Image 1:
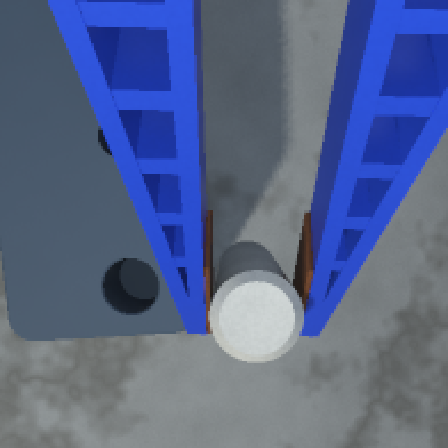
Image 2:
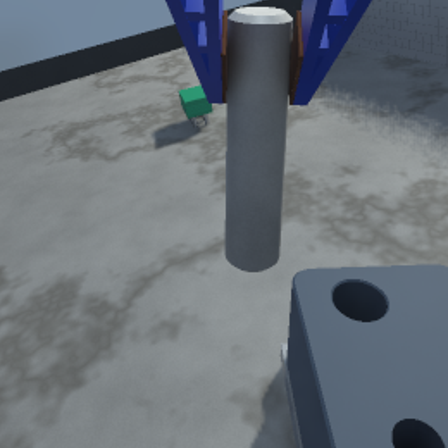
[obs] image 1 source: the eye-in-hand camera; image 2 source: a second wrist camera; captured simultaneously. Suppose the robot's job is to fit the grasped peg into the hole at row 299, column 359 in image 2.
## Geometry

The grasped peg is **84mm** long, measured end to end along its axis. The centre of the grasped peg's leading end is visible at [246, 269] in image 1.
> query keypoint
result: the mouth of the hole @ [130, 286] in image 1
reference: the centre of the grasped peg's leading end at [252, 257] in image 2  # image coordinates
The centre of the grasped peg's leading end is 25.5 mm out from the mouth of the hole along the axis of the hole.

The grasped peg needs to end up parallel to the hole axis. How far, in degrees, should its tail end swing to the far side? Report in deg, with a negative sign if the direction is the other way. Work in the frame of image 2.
-1
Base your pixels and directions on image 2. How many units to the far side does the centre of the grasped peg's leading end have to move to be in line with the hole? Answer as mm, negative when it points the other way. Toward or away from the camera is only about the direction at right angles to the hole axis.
16.8
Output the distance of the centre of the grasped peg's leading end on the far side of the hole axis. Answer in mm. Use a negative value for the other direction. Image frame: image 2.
-16.8
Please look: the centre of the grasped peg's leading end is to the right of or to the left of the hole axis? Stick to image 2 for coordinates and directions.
Left
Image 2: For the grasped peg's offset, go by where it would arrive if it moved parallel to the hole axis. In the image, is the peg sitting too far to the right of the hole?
No
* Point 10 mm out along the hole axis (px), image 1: [126, 289]
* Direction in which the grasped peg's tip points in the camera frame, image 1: [0.00, -0.18, 0.98]
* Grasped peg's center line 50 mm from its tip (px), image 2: [256, 121]
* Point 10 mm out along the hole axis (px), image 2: [362, 277]
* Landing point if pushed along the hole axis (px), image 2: [250, 316]
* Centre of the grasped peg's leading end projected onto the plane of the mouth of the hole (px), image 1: [245, 262]
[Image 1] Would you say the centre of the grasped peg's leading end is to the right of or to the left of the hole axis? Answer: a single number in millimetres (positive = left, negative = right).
-41.4
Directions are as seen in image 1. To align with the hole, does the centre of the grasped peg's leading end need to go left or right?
Left
